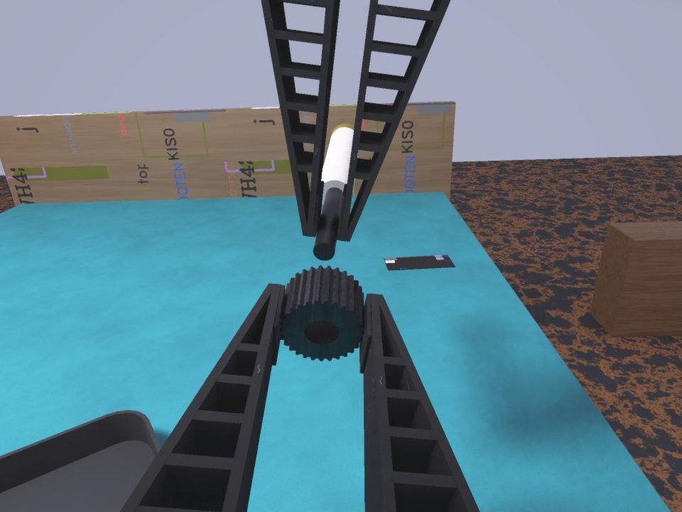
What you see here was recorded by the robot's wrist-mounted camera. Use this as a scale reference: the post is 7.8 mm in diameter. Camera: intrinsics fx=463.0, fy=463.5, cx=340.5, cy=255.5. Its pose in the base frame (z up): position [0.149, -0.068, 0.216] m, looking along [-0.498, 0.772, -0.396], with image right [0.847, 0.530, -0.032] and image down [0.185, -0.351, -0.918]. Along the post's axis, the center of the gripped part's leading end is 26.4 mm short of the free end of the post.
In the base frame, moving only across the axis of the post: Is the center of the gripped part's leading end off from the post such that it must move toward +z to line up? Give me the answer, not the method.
no
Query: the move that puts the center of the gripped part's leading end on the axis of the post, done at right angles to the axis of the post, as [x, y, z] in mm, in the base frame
[-3.0, -1.1, -1.5]
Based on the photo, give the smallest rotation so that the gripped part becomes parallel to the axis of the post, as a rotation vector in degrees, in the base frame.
[-2, 0, -3]
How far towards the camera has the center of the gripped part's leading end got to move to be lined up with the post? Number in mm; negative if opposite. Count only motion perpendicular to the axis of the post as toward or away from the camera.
-2.2
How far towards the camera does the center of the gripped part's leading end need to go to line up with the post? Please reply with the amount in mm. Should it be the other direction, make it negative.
-2.2
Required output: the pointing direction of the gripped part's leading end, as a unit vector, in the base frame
[-0.49, 0.84, 0.24]
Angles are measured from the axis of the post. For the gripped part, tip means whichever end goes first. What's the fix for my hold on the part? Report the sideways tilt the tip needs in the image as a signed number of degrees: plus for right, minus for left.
4°
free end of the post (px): [323, 251]
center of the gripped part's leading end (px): [324, 296]
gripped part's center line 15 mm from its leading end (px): [321, 332]
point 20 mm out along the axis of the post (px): [317, 287]
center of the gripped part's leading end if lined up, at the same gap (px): [314, 300]
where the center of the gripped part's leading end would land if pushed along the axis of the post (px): [332, 248]
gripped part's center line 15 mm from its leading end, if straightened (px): [318, 330]
